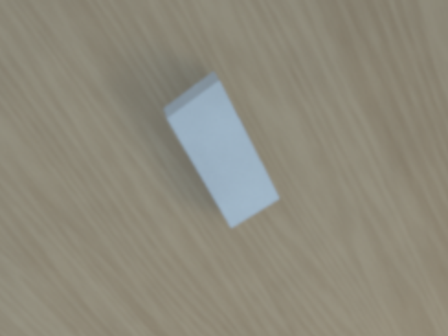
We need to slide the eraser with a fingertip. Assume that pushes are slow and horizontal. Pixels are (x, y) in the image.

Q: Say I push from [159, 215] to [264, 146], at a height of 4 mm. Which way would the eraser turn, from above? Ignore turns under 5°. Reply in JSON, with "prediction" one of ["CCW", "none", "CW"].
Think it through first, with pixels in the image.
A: In the image, it goes mostly right.
The center of mass is at [223, 154].
The push's line passes below the center of mass.
Pushing right, below the center of mass, turns it counterclockwise.
Answer: {"prediction": "CCW"}
